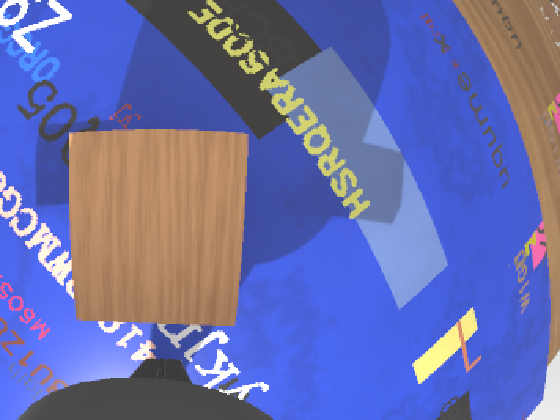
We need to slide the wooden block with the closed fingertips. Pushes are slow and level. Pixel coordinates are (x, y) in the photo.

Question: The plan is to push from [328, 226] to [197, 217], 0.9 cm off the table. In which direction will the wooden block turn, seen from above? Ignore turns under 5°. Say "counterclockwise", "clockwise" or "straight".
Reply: straight
